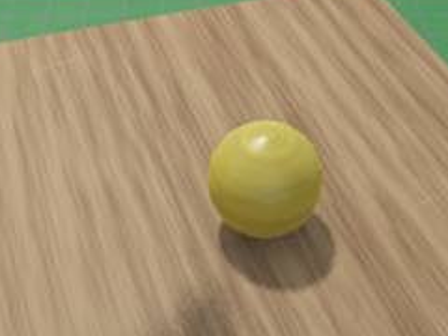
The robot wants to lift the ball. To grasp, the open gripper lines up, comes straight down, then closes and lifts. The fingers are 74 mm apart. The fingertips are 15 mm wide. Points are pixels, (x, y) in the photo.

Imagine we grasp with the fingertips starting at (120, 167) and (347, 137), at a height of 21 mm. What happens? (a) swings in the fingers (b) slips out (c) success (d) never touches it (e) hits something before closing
c
